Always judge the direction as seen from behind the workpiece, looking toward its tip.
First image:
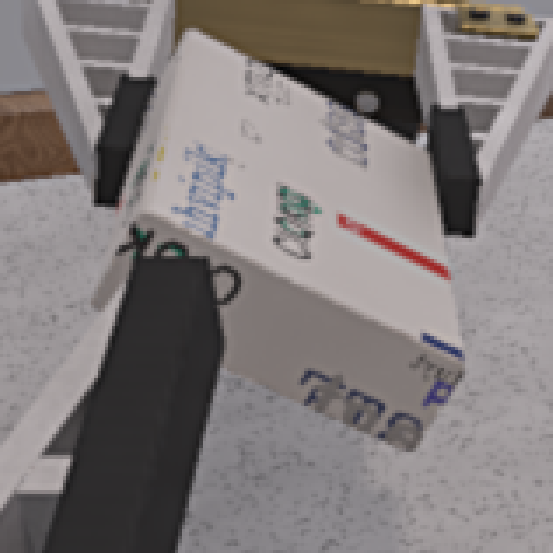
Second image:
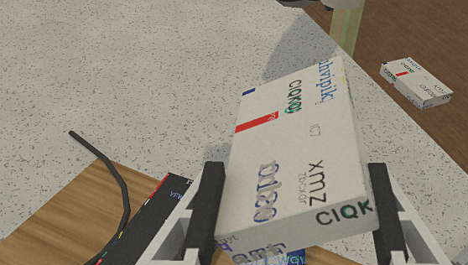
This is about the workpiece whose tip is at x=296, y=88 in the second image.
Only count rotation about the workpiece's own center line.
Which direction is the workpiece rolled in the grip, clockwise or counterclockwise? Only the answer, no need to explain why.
Counterclockwise

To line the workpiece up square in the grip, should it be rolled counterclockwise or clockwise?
Clockwise
